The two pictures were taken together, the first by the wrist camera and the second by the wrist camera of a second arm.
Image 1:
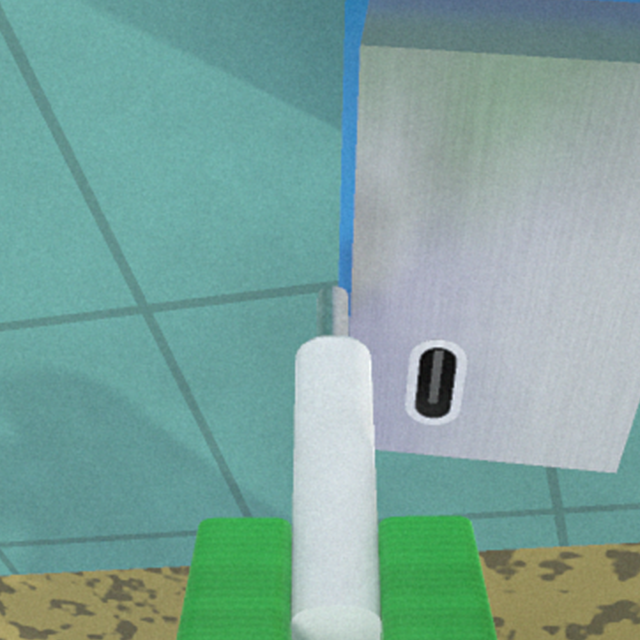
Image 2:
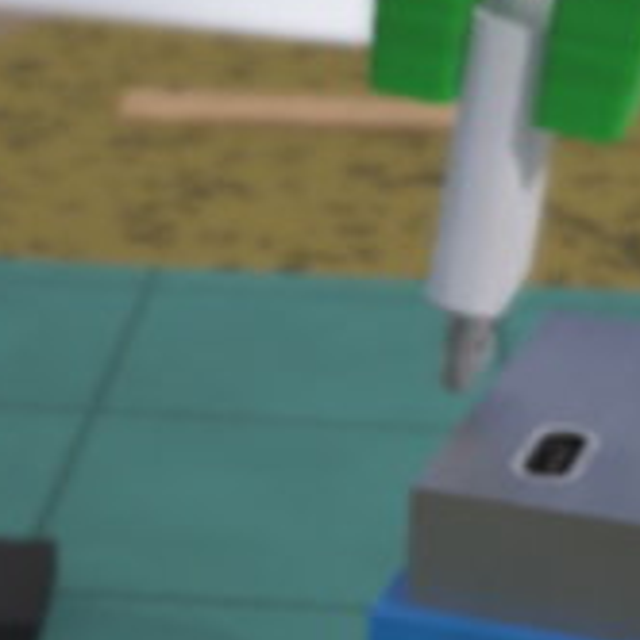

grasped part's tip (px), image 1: (332, 319)
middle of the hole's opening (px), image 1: (435, 383)
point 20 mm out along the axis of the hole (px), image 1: (423, 573)
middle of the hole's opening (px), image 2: (555, 453)
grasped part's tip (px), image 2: (464, 370)
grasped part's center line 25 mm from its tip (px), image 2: (518, 55)
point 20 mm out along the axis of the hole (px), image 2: (576, 179)
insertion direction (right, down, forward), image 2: [-0.04, 0.95, 0.30]
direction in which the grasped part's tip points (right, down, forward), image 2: [-0.13, 0.90, 0.41]
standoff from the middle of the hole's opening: 2.1 mm
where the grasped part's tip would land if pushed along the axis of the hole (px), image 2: (463, 396)
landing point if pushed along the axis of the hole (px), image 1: (335, 302)

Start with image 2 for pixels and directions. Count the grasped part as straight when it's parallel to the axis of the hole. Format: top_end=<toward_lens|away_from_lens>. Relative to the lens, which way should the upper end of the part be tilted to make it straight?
top_end=away_from_lens

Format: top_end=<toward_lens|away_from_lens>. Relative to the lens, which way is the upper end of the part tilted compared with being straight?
top_end=toward_lens

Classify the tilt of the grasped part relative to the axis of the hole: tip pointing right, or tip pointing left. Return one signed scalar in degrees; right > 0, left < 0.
-6

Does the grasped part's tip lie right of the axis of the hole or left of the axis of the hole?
left

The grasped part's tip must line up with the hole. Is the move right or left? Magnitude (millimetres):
right, 7.0 mm

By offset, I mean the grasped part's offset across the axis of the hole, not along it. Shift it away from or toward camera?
Toward

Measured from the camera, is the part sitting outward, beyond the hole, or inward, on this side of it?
Outward
